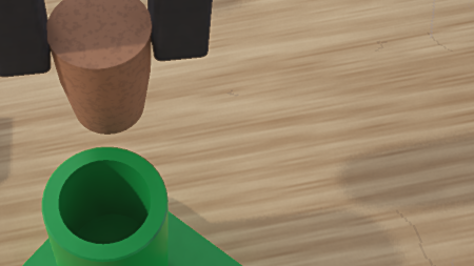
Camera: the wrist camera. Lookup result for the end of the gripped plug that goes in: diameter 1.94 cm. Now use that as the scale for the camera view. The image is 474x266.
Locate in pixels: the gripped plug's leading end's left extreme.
(74, 108)

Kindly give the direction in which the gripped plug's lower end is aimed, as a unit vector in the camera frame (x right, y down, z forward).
[0.08, 0.59, 0.80]

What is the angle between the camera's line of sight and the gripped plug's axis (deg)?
34°

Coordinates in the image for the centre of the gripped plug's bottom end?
(109, 104)

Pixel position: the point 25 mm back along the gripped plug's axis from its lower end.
(99, 33)

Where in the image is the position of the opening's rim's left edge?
(58, 206)

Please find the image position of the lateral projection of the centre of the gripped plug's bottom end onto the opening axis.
(102, 186)

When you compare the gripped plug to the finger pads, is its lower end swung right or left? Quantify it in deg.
Right, 1°

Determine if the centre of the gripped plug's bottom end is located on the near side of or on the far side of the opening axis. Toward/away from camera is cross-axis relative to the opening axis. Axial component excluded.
Far side

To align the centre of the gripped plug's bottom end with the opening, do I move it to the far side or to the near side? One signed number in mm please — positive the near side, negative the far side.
20

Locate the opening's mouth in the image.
(104, 200)

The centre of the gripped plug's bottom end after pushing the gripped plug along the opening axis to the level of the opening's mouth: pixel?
(110, 119)

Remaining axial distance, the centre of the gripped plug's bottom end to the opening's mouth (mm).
7 mm
